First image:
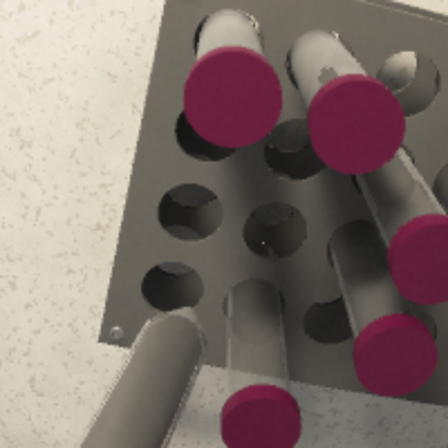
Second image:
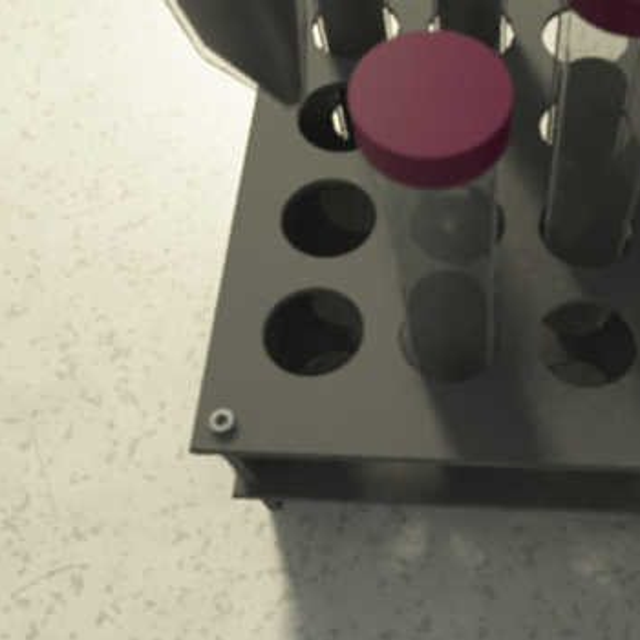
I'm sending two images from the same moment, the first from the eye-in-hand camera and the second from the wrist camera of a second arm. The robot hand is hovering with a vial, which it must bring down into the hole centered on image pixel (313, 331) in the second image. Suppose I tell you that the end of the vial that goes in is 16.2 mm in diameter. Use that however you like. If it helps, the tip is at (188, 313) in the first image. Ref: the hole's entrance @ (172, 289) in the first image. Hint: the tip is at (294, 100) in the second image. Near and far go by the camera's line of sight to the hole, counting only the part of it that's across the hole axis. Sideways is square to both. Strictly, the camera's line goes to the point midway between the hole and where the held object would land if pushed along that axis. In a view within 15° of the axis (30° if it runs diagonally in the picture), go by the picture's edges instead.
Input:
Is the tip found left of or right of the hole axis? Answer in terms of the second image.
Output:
right

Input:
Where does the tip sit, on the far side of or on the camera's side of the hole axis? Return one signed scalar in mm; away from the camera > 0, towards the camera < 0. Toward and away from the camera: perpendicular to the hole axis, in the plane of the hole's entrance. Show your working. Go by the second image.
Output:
The second image: tip at (294, 100), hole at (313, 331)
The first image: tip at (188, 313), hole at (172, 289)
Let g be the gap along the axis, d the offset away from the second image's camera, and s the offset to the right in the second image
s ≈ 9.0 mm
In the second image it looks 32.3 mm out along the axis: 0.52 g + 0.85 d - 0.05 s = 32.3
In the first image it looks 5.5 mm out along the axis: 0.48 g - 0.84 d - 0.25 s = 5.5
Solving: g = 40.4 mm, d = 13.8 mm
=> 13.8

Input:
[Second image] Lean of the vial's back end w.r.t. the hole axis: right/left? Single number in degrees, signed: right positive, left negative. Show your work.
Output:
Tip at (294, 100)
10 mm back along its center line: (264, 47)
If it were straight, that would be at (278, 45)
The difference has a component of 13.7 px left
At about 7.4 px/mm, that's 13.7 / 7.4 = 1.9 mm
Its back end leans asin(1.9 / 10) = 11° that way, so its tip points right
=> -11

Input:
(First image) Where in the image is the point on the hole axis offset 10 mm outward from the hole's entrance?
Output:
(170, 306)

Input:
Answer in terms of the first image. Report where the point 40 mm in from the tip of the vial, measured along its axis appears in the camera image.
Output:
(141, 407)

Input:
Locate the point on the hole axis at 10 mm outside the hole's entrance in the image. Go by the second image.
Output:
(302, 303)

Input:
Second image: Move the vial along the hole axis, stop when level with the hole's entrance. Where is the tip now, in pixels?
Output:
(339, 257)

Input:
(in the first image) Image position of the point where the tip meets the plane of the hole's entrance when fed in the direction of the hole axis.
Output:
(193, 244)

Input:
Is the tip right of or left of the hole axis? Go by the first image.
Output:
right

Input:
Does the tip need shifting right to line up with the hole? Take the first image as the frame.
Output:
no
